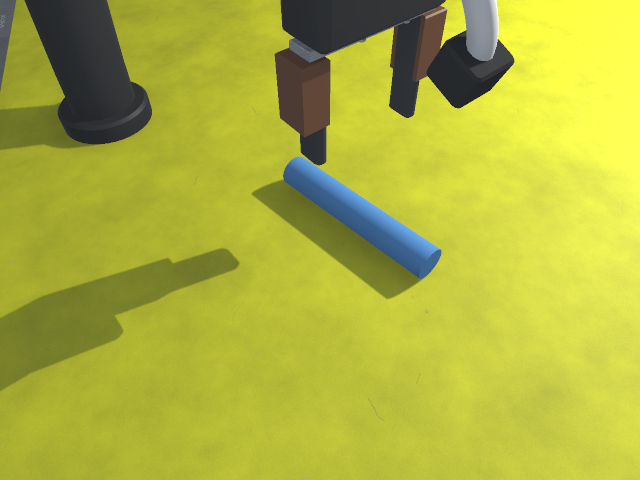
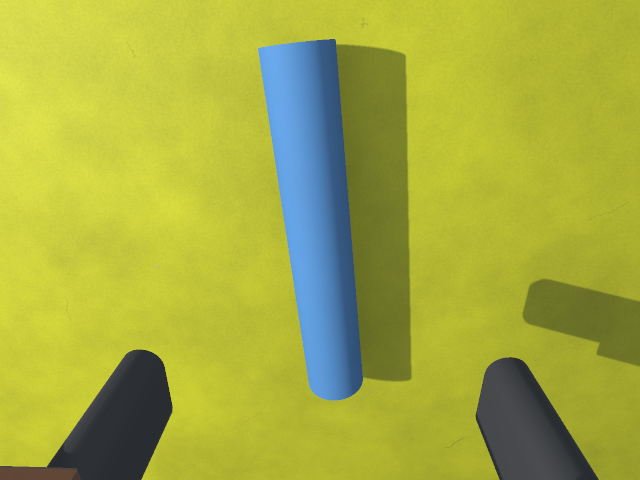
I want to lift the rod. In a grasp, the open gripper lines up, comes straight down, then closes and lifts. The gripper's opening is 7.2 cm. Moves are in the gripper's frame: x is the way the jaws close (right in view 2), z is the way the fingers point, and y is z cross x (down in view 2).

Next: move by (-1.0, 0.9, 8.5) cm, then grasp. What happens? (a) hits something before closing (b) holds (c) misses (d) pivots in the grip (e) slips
b
